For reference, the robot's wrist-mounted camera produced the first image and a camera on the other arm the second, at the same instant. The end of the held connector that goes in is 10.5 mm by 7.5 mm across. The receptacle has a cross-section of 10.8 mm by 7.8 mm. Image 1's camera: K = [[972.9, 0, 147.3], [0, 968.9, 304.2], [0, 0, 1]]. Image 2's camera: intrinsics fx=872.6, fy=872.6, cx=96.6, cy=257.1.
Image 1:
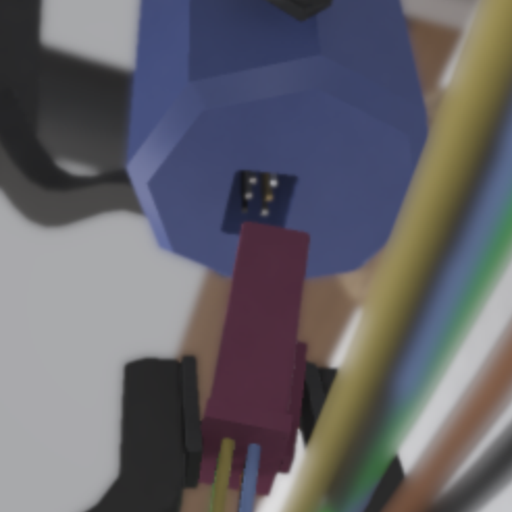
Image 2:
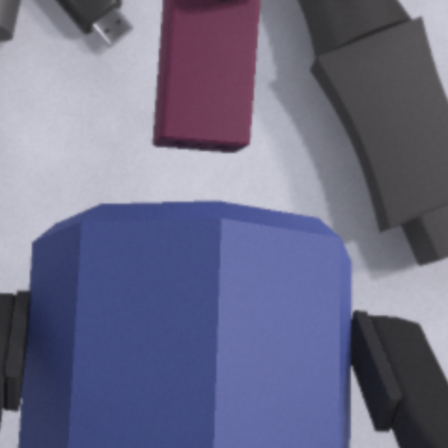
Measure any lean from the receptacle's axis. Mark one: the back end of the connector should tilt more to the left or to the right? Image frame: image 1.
right

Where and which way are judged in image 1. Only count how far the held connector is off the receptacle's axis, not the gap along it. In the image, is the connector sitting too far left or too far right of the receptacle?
Right

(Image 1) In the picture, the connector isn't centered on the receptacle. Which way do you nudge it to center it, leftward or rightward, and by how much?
Leftward, 0.9 mm

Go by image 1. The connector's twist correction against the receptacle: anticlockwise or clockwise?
The twist correction is clockwise.

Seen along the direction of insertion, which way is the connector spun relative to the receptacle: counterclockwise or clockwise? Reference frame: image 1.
It's spun counterclockwise.

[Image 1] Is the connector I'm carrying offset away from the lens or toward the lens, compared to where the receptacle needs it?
It's offset toward the lens.

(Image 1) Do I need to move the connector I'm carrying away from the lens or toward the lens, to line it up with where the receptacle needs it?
I need to move it away from the lens.

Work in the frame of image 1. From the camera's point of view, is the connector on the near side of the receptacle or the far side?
The near side.
